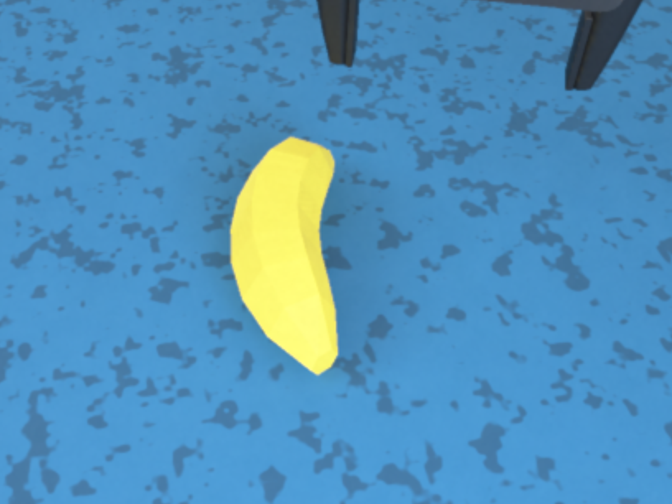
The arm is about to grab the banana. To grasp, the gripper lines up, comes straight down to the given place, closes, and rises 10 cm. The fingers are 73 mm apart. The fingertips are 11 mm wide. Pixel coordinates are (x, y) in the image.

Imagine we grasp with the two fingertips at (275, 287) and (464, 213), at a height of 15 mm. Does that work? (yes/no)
no
